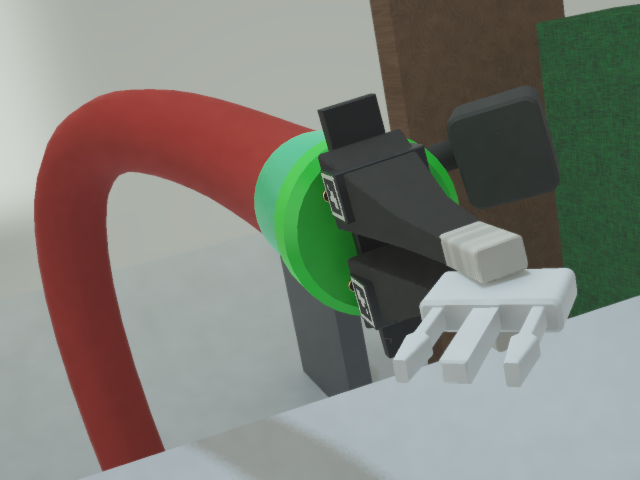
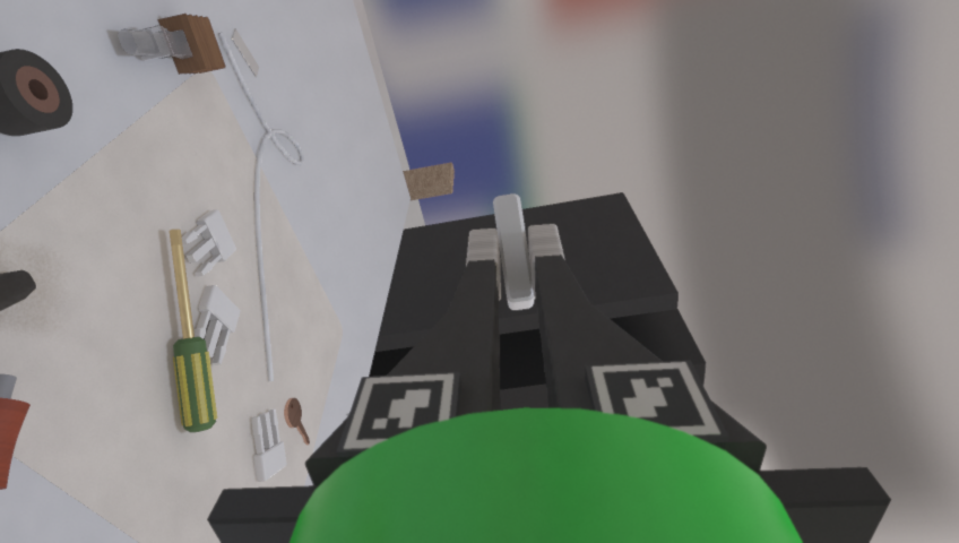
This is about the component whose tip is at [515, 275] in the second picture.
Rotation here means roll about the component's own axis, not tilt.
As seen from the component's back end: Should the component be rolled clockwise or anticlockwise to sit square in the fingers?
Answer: Clockwise

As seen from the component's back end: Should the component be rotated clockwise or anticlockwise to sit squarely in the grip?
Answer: Clockwise

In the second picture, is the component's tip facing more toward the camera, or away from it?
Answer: Away

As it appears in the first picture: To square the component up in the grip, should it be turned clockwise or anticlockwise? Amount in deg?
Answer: 5° anticlockwise
